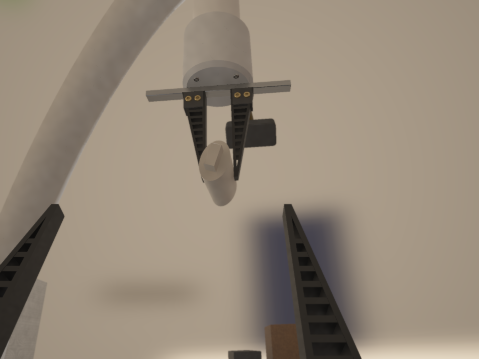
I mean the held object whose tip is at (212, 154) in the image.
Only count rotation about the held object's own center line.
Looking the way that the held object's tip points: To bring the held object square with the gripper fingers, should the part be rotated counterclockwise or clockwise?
Clockwise
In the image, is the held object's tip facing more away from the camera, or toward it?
Toward
